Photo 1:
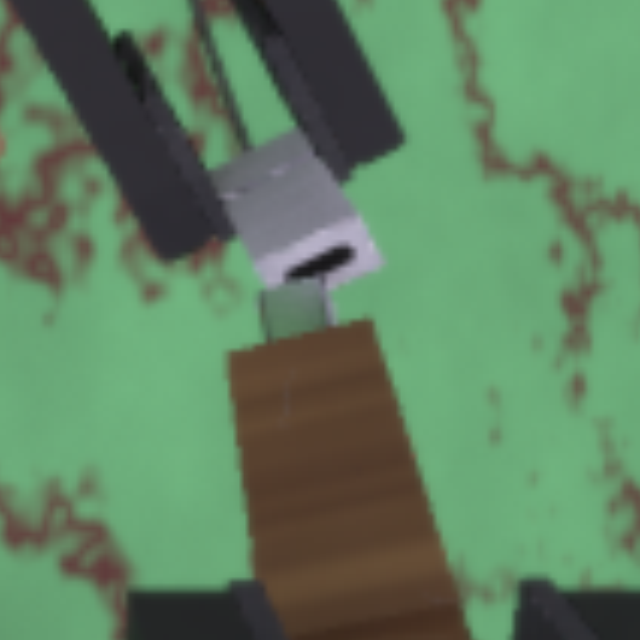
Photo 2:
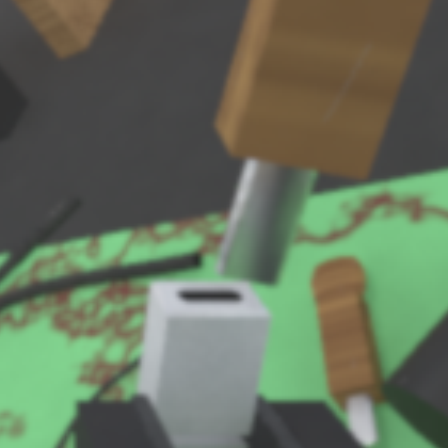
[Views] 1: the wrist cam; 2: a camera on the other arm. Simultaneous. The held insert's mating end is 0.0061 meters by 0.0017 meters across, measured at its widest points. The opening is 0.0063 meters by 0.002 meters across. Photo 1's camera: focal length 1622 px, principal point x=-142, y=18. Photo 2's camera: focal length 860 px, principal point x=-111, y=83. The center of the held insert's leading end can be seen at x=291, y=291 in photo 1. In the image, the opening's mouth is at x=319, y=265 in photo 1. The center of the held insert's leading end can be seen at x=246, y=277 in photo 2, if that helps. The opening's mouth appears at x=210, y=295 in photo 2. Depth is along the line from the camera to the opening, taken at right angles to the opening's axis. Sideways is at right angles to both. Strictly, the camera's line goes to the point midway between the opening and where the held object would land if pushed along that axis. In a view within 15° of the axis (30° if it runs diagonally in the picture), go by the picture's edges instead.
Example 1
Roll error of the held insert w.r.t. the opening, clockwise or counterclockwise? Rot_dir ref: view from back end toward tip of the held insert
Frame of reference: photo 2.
clockwise
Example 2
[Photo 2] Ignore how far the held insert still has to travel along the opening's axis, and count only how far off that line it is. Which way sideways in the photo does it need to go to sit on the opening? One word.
left
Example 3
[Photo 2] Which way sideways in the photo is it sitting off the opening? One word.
right
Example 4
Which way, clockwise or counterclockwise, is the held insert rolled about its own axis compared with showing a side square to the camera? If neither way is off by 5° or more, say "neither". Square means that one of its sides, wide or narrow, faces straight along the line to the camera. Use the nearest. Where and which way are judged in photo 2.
counterclockwise
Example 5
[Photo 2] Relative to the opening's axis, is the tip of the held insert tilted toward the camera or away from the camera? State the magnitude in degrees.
3.1° toward
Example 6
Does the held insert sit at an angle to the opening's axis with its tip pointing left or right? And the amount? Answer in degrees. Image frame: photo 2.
6.5° left
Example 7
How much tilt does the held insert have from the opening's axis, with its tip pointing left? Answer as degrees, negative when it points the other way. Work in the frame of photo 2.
+6.5
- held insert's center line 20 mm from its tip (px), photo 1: x=321, y=423
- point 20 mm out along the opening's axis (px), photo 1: x=385, y=378
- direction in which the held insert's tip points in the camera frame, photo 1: [0.14, -0.32, 0.94]
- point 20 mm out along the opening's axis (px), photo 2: x=239, y=103
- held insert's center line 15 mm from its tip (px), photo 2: x=292, y=134
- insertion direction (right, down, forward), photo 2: [0.00, 0.94, 0.35]
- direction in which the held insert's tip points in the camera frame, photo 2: [-0.13, 0.93, 0.35]
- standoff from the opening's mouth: 2.3 mm
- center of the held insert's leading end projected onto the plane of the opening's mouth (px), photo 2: x=242, y=297
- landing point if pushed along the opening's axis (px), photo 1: x=285, y=279
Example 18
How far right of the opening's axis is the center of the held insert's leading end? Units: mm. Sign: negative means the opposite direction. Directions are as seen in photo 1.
-3.1
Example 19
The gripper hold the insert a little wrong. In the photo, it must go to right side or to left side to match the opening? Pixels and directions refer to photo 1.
Right side
